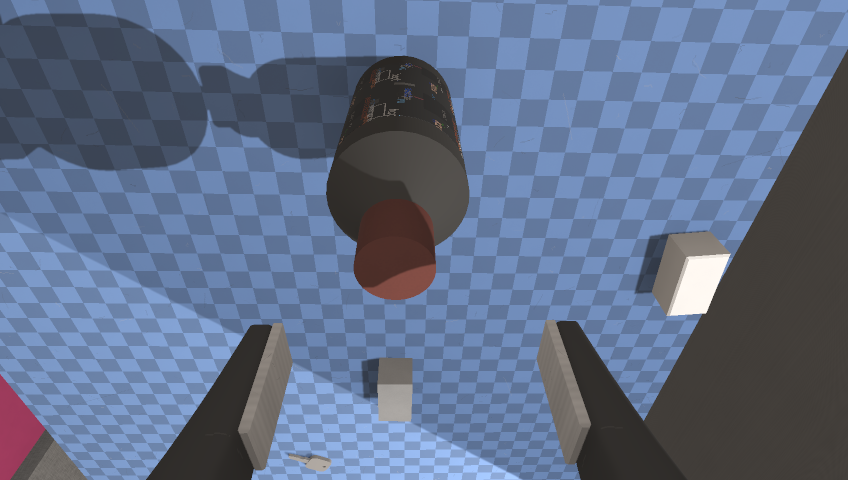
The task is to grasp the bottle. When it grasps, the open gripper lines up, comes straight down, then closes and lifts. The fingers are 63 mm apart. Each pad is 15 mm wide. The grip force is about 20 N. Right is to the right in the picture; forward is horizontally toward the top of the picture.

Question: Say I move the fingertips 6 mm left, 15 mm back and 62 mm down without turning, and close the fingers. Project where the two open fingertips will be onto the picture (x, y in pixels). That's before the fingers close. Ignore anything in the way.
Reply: (316, 243) and (482, 242)

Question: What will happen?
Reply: It's held firmly, and lifts cleanly.
